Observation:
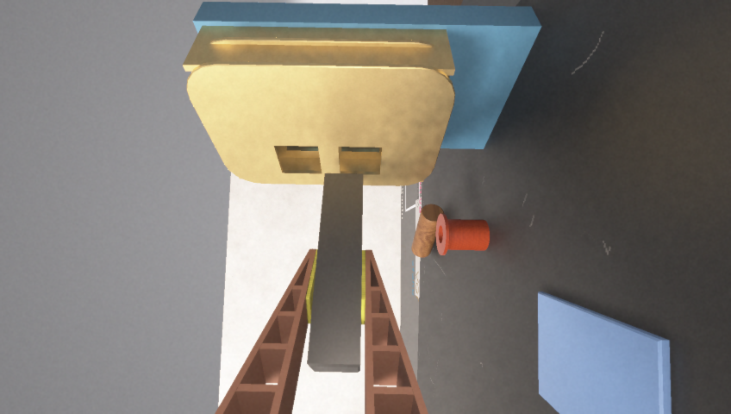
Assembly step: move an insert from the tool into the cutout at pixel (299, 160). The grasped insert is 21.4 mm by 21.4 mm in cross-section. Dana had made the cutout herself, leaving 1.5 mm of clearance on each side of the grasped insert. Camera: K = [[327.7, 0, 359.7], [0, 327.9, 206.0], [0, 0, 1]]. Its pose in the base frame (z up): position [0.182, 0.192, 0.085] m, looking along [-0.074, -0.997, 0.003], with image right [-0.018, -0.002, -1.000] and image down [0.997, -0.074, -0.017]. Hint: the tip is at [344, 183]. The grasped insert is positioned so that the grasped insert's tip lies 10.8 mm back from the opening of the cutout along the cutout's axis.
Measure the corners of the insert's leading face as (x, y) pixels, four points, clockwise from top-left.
[326, 173], [361, 173], [361, 193], [329, 192]

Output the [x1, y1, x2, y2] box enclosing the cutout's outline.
[273, 145, 322, 173]

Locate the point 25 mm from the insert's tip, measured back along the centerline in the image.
[342, 220]

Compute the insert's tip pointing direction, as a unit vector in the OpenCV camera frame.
[0.02, -0.84, 0.54]

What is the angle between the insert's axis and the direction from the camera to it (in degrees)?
53.7

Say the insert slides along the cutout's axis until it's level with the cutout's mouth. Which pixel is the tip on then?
[345, 169]

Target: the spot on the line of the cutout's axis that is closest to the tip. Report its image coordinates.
[296, 175]

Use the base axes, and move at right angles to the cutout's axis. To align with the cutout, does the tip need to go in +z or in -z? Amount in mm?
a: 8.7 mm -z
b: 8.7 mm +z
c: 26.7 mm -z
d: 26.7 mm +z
d

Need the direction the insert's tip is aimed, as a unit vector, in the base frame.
[-0.88, -0.47, 0.00]

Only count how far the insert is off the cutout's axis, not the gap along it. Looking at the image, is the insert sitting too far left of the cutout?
No

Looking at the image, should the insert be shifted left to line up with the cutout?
Yes

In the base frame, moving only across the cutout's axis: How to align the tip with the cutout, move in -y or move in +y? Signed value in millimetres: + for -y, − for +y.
-6.5

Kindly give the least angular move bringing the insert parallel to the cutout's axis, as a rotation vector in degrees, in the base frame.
[0, 0, 0]

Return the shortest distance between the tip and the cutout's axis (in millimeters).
27.7
